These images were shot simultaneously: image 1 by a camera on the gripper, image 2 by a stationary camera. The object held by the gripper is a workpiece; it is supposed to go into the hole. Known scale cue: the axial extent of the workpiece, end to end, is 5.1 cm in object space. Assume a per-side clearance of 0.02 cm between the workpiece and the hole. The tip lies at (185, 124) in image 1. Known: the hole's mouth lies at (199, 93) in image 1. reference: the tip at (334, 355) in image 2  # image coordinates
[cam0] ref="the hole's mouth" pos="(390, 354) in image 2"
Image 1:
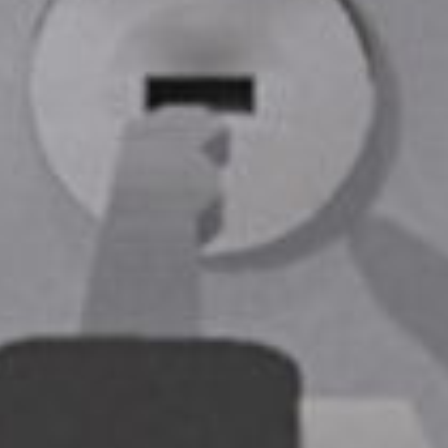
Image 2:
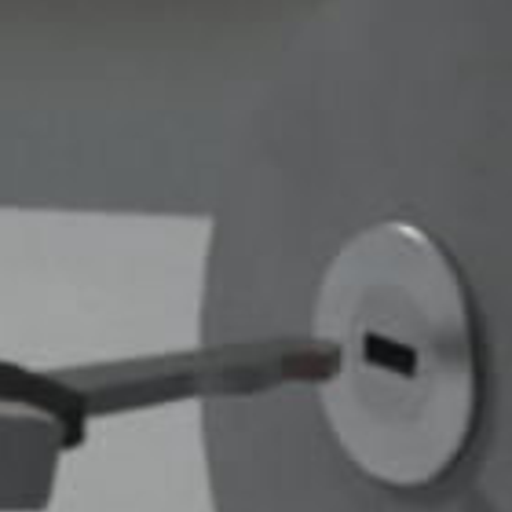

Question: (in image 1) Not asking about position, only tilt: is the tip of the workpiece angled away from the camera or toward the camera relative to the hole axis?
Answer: Toward
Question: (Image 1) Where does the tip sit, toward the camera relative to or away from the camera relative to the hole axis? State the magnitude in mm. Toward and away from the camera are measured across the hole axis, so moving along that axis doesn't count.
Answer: Toward, 0.2 mm
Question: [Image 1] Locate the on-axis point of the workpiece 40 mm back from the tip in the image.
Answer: (129, 443)
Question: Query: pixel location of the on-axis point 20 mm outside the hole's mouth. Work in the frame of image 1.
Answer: (178, 213)
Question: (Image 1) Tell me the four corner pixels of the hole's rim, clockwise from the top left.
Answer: (142, 73), (255, 74), (255, 114), (143, 113)
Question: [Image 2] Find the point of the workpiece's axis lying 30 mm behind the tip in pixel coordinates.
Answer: (65, 395)
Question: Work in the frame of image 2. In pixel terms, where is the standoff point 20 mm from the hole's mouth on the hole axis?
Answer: (218, 371)
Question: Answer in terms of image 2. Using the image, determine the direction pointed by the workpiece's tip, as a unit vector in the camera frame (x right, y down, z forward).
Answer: [0.83, -0.10, 0.54]
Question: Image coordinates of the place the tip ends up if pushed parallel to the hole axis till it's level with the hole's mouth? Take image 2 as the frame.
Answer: (386, 350)
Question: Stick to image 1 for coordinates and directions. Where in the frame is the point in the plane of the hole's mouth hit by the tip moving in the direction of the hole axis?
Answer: (191, 89)
